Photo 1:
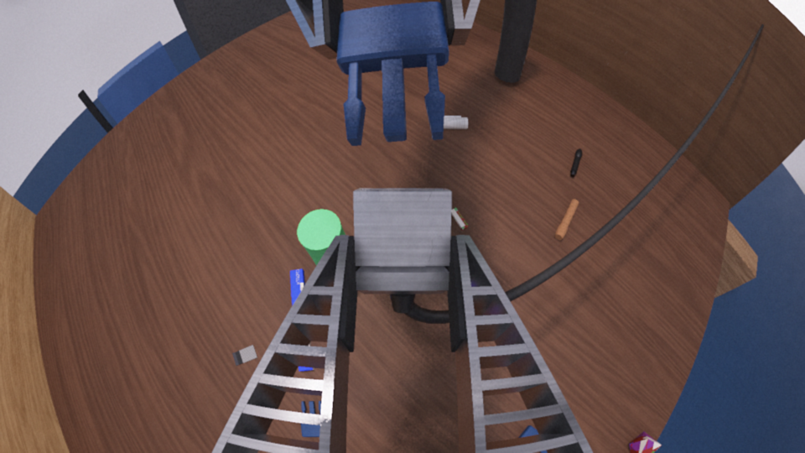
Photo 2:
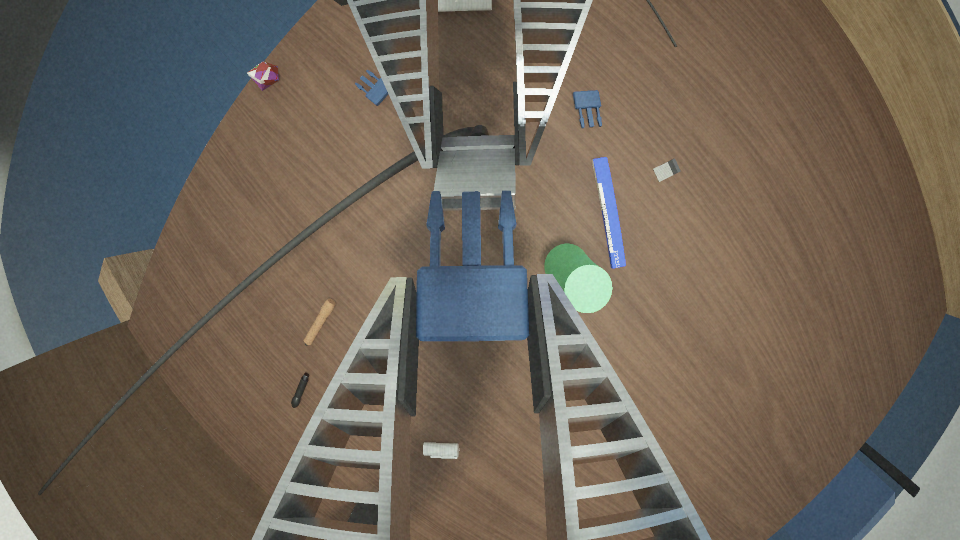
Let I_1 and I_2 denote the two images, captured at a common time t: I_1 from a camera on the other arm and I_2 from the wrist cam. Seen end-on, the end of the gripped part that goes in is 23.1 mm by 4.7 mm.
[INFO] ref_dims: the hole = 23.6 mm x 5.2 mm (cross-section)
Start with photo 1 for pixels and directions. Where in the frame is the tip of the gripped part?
(395, 138)
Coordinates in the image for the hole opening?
(402, 189)
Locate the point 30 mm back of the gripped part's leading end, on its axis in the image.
(392, 33)
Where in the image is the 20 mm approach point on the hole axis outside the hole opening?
(402, 118)
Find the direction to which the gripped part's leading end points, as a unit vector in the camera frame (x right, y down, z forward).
[0.04, 1.00, -0.09]
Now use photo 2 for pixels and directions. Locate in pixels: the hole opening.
(474, 202)
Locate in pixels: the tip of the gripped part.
(471, 194)
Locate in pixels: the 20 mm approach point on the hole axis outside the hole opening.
(471, 255)
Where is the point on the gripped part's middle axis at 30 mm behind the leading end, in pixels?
(472, 307)
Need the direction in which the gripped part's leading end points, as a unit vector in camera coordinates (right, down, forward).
[-0.02, -0.98, 0.22]
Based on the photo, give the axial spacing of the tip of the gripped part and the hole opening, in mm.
12.3 mm
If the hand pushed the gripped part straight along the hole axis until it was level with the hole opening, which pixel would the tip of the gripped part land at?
(473, 161)
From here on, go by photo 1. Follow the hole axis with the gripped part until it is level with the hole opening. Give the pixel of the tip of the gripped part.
(395, 194)
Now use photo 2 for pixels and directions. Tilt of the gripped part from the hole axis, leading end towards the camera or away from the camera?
Towards
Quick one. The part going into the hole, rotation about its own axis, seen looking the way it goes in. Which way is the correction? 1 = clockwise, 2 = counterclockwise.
2
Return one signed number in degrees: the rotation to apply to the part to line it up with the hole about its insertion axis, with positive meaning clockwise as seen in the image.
-6
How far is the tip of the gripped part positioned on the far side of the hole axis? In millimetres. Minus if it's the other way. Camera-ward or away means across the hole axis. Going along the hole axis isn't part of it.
-19.1
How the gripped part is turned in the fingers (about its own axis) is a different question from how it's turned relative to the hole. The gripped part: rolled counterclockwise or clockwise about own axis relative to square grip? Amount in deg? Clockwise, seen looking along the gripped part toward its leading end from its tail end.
0°
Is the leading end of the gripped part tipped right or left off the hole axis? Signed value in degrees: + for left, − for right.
4
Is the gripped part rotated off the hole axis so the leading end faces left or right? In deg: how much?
Left, 4°
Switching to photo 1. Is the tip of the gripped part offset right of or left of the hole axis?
Left
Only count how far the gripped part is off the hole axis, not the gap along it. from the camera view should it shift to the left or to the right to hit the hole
to the right
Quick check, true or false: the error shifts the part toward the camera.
True
